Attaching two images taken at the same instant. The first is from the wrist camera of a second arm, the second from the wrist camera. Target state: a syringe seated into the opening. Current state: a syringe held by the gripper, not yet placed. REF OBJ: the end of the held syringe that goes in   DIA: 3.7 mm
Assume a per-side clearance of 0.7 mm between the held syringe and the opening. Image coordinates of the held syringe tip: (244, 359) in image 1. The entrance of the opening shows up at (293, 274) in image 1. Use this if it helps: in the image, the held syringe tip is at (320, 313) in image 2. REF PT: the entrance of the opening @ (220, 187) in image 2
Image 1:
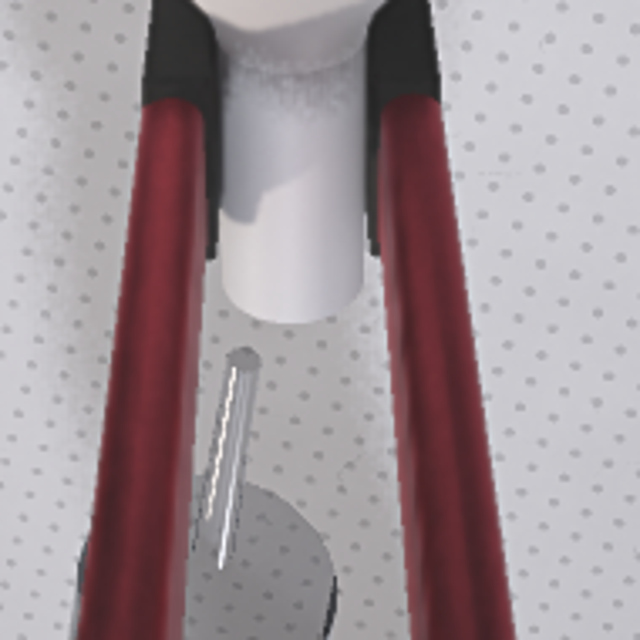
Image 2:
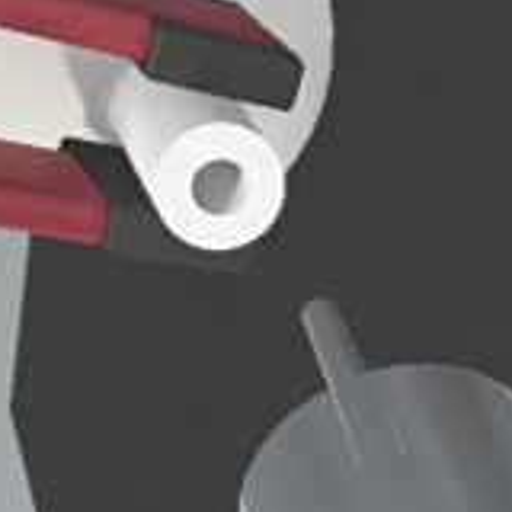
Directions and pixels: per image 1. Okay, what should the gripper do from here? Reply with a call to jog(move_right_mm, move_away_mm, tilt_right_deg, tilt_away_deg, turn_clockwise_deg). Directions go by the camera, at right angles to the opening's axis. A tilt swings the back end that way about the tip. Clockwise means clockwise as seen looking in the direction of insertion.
jog(4.2, -6.6, 9, 0, 0)
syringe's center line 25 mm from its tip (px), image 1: (206, 590)
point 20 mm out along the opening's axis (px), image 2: (282, 285)
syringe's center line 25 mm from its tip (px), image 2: (402, 506)
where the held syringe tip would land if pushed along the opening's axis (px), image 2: (277, 248)
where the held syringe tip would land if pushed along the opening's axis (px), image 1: (241, 224)
